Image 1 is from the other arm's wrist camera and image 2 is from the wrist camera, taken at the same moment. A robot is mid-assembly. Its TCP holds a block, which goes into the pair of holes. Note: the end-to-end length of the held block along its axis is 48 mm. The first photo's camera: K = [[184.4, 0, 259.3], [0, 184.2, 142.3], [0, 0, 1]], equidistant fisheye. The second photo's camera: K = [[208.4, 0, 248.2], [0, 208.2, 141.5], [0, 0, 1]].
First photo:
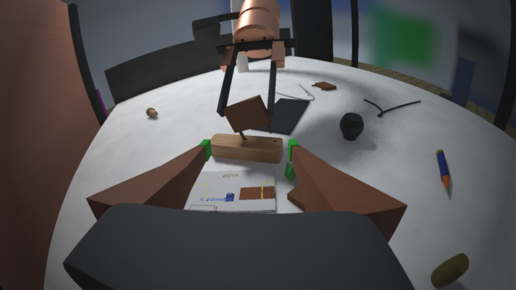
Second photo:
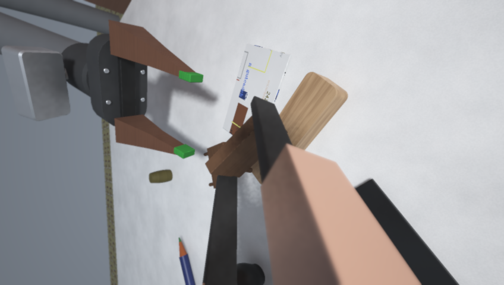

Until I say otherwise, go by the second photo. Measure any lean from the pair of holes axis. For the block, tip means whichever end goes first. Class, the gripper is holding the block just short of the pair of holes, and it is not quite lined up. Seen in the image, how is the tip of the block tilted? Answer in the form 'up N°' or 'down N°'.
down 11.9°
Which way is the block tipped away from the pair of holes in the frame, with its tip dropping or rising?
dropping
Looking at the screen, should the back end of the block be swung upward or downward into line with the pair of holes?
downward
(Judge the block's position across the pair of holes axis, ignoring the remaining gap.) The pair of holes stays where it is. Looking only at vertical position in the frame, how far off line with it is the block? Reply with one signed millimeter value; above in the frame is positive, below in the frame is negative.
+3.1 mm
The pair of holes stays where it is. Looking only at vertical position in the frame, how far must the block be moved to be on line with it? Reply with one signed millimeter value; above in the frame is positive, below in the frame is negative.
-3.1 mm
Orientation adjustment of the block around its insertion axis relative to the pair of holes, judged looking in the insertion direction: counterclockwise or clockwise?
counterclockwise
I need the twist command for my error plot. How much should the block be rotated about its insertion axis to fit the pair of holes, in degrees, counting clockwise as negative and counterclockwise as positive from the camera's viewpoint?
2.3°
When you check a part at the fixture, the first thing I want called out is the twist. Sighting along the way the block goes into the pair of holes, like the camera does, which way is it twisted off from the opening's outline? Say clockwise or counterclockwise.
clockwise
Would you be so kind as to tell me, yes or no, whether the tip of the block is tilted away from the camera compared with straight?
Yes
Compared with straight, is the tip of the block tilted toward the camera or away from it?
The tip is tilted 15.1° away from the camera.
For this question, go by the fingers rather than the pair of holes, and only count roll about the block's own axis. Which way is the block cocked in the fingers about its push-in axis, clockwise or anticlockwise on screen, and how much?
clockwise, 8.8°
